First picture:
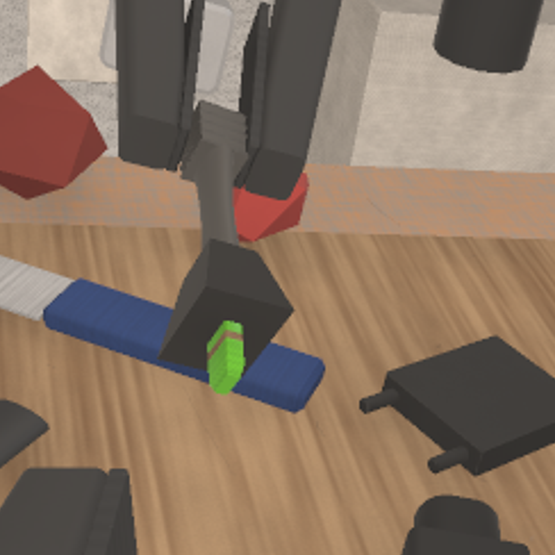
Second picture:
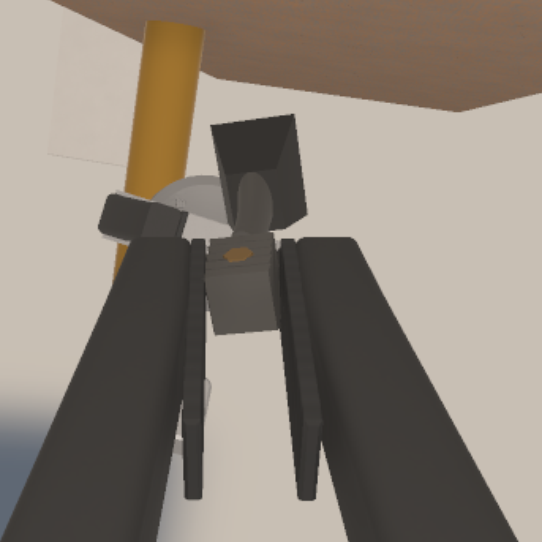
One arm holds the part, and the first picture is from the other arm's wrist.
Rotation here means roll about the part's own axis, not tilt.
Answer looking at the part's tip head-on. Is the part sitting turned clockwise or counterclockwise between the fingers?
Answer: clockwise
